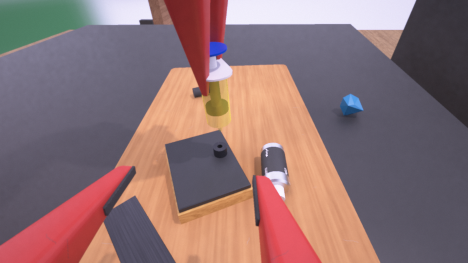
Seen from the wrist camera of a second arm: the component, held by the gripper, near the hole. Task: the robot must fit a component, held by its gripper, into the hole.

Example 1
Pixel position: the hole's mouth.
(219, 146)

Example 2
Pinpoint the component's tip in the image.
(220, 130)

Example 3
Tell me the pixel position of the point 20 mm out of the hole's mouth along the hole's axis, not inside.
(218, 132)

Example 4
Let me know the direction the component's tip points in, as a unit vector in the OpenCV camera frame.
[0.07, 0.75, 0.66]

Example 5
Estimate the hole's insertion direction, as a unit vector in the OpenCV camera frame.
[0.04, 0.78, 0.63]

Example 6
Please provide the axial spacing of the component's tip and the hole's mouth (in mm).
23.2 mm

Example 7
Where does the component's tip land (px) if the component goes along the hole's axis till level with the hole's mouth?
(222, 146)

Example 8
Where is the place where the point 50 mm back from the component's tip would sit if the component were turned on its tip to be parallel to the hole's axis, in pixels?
(216, 86)

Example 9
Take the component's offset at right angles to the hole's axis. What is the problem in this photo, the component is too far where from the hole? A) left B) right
B

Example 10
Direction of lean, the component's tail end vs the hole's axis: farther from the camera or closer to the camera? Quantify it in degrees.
closer, 2°

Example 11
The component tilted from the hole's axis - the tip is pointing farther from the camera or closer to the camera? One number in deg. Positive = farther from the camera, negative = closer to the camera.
2

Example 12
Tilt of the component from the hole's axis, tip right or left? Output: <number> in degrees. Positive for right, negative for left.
2
